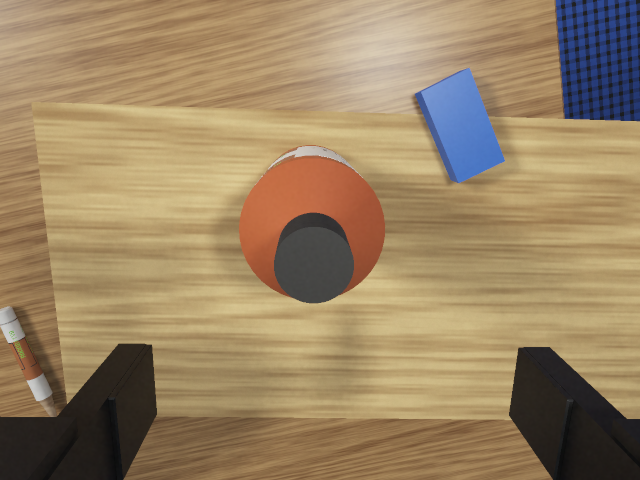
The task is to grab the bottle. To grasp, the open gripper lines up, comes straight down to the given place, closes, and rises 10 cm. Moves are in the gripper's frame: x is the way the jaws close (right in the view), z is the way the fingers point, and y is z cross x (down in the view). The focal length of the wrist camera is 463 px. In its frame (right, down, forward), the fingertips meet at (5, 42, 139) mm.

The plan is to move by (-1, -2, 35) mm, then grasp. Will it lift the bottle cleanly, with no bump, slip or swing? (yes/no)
no
